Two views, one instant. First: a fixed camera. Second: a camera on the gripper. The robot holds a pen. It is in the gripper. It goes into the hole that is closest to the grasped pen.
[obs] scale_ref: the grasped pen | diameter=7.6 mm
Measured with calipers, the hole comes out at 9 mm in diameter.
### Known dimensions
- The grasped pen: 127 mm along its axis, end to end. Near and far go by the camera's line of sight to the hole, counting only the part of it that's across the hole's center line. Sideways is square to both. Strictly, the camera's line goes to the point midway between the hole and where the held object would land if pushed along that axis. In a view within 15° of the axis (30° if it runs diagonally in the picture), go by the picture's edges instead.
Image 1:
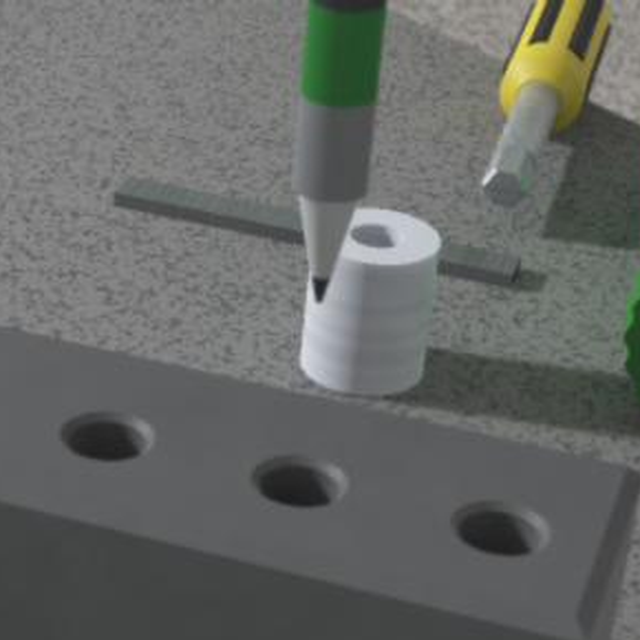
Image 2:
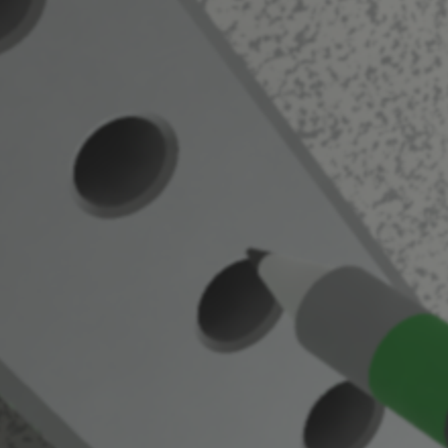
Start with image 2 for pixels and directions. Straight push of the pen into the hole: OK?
Yes. It's lined up and straight, so slide it straight in.
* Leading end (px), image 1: (318, 301)
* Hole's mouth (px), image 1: (299, 480)
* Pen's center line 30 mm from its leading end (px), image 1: (345, 24)
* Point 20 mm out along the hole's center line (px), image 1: (316, 318)
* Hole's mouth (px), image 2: (124, 164)
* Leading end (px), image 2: (249, 251)
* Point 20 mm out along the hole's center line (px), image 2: (239, 242)
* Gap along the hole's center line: 21.9 mm
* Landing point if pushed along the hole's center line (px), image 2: (123, 165)
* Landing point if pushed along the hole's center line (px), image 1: (300, 480)
